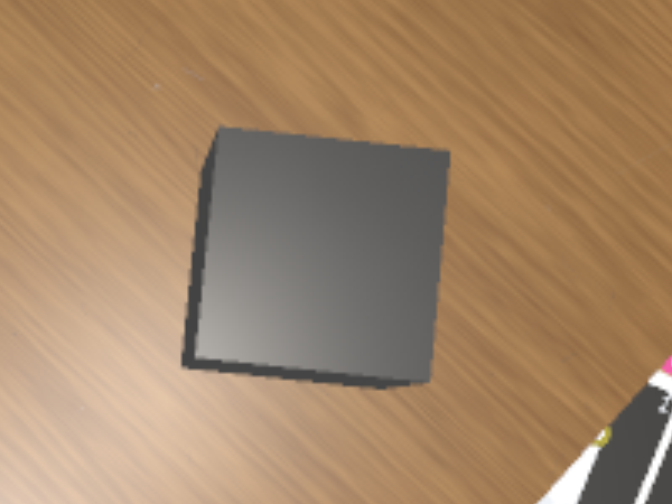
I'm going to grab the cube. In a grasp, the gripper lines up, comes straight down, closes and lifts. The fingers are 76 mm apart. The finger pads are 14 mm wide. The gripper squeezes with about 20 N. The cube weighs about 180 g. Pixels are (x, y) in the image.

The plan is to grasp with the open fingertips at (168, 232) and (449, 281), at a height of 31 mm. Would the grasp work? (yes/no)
yes
